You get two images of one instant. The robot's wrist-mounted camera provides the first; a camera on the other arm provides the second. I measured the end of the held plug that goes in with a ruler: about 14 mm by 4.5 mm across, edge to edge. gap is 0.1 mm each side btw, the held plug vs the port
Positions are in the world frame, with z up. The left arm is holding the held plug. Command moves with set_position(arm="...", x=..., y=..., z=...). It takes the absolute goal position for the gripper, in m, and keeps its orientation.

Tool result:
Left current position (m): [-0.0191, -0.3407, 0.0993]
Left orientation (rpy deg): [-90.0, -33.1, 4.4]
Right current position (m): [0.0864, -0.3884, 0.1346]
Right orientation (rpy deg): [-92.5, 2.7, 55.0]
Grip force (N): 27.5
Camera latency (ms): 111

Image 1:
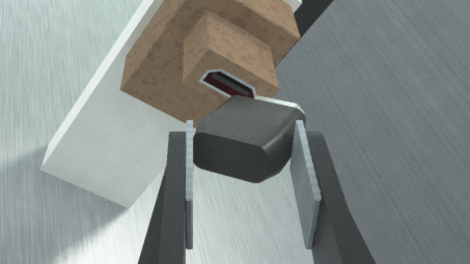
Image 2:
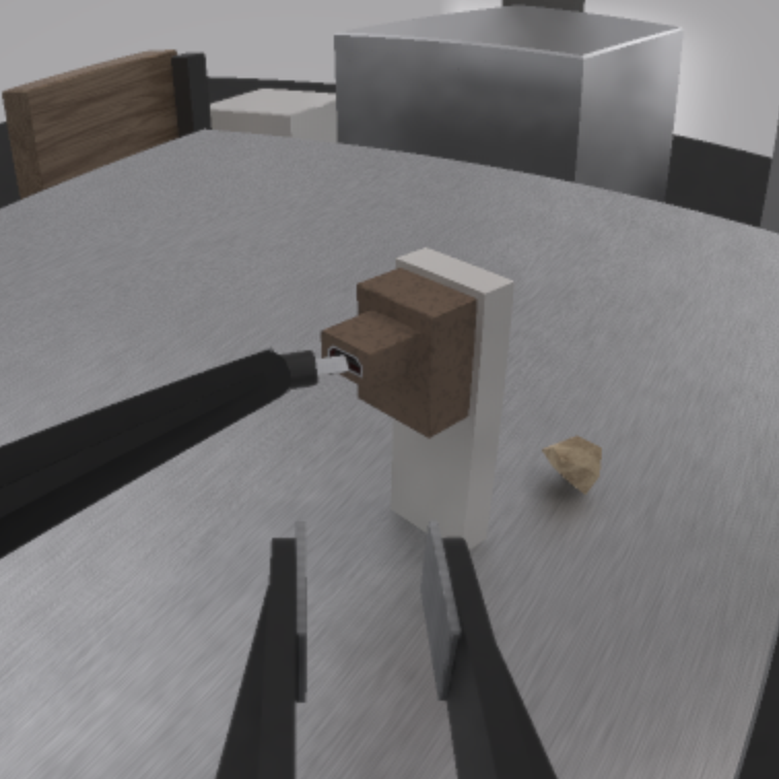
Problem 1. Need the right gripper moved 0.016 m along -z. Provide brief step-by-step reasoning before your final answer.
Now at [0.0864, -0.3884, 0.1346]
Move by [0.0000, 0.0000, -0.0160]
x: 0.0864 + 0.0000 = 0.0864
y: -0.3884 + 0.0000 = -0.3884
z: 0.1346 - 0.0160 = 0.1186
Answer: set_position(arm="right", x=0.0864, y=-0.3884, z=0.1186)
